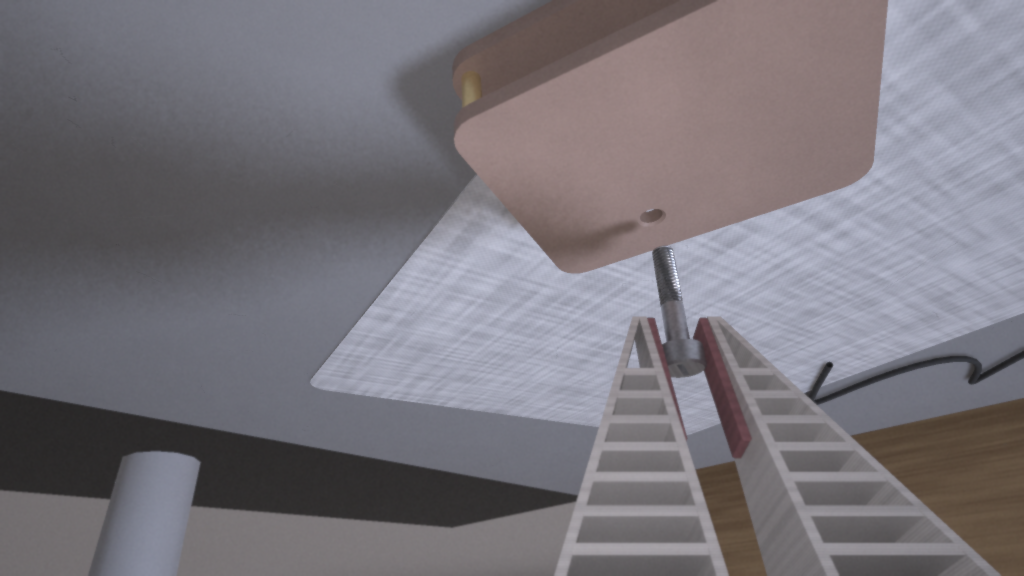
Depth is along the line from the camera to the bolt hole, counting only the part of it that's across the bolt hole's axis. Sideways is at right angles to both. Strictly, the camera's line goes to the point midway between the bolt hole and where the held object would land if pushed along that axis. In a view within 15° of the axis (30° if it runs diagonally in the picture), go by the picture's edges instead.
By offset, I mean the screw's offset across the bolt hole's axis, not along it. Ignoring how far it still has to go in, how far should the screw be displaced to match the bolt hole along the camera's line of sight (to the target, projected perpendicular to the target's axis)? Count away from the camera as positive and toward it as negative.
-1 mm
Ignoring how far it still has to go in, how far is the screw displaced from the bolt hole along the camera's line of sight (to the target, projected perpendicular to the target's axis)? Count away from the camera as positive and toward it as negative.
+1 mm
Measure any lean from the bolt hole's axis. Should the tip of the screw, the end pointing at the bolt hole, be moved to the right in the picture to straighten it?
No
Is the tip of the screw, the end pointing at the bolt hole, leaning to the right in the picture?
Yes
